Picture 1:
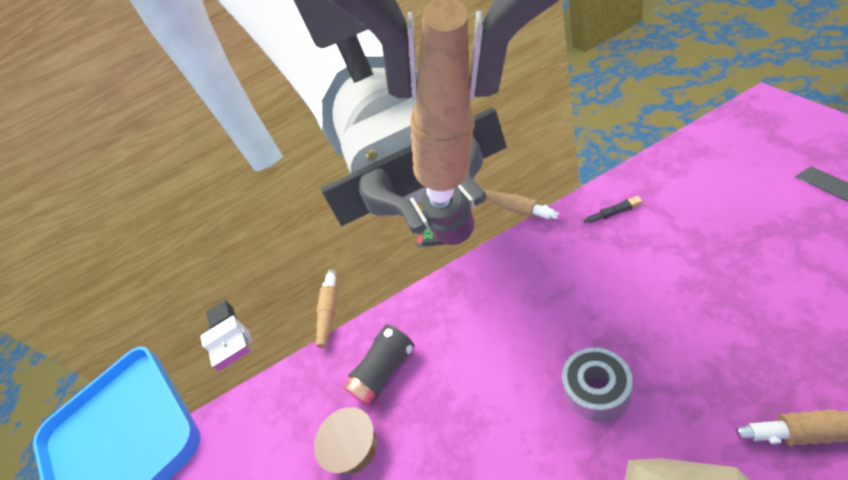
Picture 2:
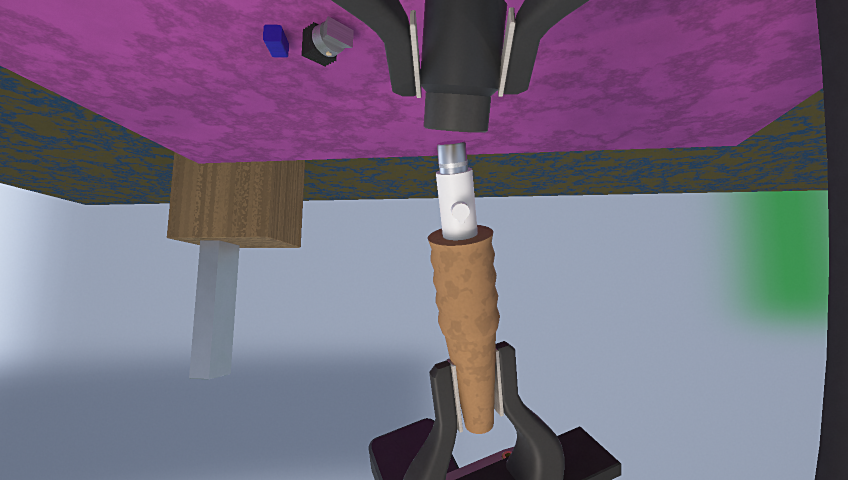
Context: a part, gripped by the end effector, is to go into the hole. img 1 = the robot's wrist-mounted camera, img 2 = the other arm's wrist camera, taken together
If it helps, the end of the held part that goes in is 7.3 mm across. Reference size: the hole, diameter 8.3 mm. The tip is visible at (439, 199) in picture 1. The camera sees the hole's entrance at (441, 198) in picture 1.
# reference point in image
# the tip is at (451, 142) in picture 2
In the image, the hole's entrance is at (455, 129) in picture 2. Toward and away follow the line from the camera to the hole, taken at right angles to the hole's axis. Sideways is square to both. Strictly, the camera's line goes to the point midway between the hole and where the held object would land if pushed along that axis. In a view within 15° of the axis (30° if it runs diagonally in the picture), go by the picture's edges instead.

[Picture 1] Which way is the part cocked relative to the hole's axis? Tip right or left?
Left
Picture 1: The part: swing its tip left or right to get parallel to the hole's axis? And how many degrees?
10.7° right
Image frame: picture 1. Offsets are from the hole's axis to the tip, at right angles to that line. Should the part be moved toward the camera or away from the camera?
away from the camera
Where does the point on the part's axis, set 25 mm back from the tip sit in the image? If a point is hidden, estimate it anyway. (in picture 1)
(440, 165)
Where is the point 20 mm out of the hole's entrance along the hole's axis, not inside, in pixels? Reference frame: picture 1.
(431, 175)
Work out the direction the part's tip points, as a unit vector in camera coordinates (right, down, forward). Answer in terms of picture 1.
[0.02, 0.35, 0.94]
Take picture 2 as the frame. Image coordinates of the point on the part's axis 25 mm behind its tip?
(460, 236)
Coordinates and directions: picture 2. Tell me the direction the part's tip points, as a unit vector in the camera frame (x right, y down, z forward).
[-0.12, -0.94, -0.31]
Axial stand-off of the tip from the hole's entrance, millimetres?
3 mm
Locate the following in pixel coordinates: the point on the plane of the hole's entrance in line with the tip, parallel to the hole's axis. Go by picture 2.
(452, 129)
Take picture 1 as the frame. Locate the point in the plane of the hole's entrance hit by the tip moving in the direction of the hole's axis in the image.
(441, 202)
